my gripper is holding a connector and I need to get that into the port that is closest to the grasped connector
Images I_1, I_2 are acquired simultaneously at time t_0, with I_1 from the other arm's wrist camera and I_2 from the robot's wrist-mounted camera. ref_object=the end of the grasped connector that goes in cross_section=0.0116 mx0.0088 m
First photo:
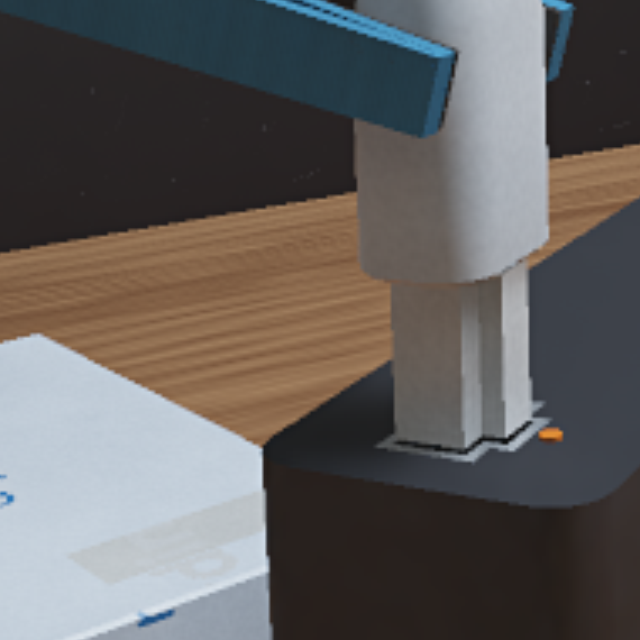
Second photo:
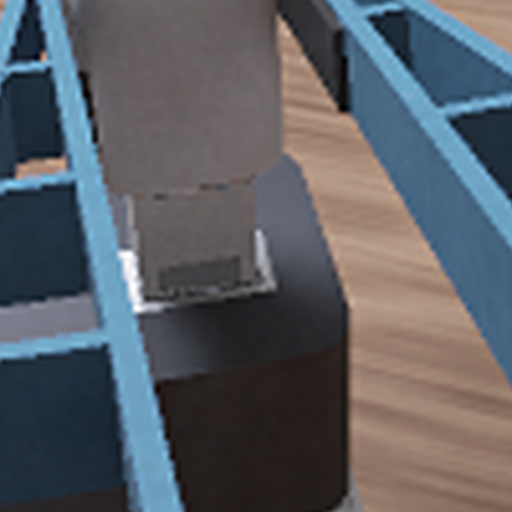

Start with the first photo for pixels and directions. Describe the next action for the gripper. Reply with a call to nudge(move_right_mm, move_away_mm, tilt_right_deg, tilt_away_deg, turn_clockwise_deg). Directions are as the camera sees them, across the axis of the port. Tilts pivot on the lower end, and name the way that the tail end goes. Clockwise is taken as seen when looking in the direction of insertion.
nudge(0.1, -0.2, 0, 0, 0)
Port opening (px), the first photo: [462, 425]
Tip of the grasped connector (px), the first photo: [461, 422]
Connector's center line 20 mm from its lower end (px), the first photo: [454, 200]
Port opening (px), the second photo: [197, 270]
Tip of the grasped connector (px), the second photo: [195, 270]
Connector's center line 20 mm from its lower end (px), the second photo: [181, 110]
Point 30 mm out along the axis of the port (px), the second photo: [175, 21]
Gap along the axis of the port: 0.2 mm
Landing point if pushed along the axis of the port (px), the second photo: [195, 271]
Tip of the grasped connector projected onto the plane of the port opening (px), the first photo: [461, 424]
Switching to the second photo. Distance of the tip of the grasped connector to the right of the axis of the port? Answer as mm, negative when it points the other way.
-0.1
